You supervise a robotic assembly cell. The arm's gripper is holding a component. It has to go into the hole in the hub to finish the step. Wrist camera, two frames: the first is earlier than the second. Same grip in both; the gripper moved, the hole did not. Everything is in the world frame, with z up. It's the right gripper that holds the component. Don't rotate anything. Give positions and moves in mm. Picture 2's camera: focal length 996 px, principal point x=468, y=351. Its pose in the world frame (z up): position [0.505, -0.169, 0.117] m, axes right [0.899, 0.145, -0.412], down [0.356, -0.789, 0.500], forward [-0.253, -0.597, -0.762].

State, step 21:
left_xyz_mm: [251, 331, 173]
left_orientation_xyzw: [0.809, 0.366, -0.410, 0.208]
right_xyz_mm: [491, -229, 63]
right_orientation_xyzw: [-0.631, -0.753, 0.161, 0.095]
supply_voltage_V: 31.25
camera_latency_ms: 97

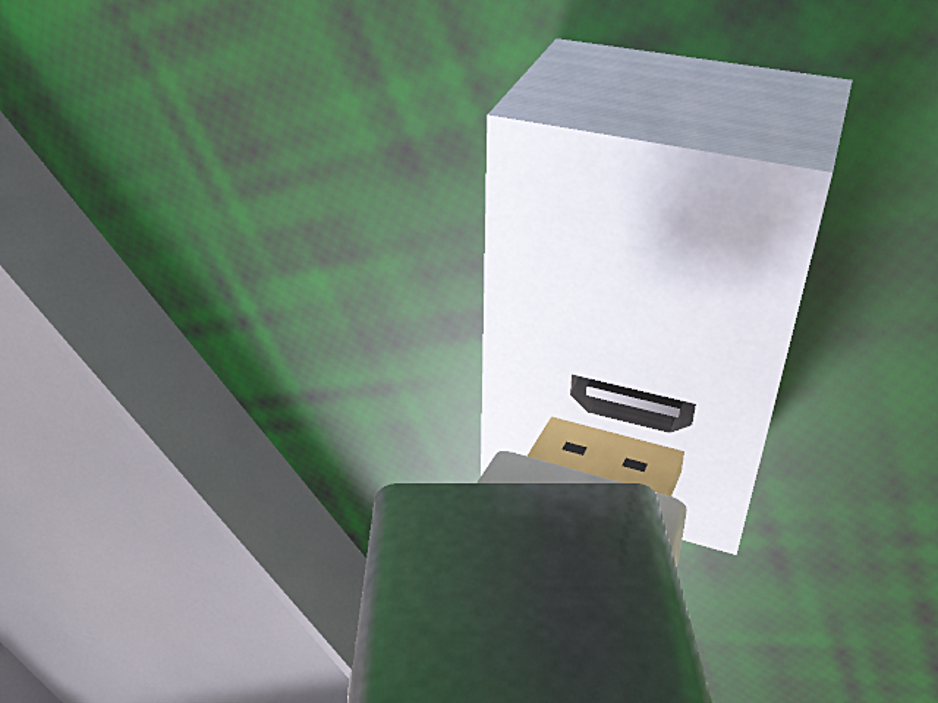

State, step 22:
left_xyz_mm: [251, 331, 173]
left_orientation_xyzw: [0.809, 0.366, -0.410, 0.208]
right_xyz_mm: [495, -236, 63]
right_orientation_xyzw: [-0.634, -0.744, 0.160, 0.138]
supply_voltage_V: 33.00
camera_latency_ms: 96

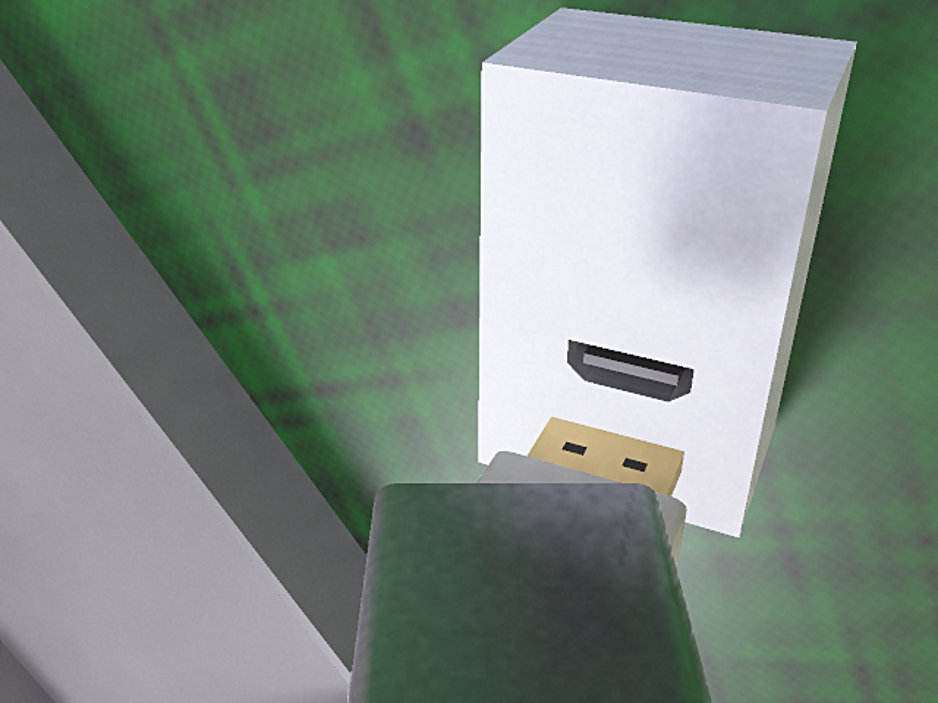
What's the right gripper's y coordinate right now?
-236 mm

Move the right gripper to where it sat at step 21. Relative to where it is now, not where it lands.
[-4, 7, 0]

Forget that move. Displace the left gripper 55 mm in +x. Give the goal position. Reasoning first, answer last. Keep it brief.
Now at [251, 331, 173]
Move by [55, 0, 0]
x: 251 + 55 = 306
y: 331 + 0 = 331
z: 173 + 0 = 173
Answer: [306, 331, 173]
